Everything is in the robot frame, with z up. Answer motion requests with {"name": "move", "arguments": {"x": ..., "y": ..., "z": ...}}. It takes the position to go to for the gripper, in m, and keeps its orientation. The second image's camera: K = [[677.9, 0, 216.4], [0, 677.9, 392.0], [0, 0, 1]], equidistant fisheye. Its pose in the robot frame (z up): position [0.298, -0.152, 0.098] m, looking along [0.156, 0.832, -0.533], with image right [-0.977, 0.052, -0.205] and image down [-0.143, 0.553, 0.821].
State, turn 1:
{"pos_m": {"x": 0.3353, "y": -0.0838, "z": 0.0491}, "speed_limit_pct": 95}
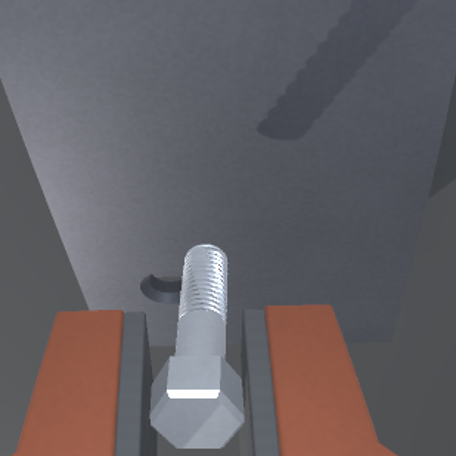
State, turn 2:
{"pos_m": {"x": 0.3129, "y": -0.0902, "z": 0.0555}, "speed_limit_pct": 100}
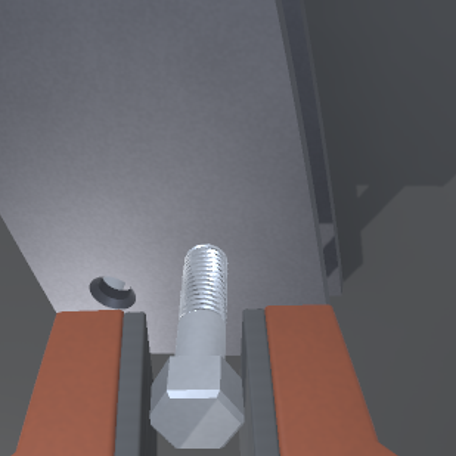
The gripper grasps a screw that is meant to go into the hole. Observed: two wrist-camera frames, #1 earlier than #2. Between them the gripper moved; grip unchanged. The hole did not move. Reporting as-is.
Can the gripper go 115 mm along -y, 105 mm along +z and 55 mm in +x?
{"name": "move", "arguments": {"x": 0.3679, "y": -0.2052, "z": 0.1605}}
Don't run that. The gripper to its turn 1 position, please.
{"name": "move", "arguments": {"x": 0.3353, "y": -0.0838, "z": 0.0491}}
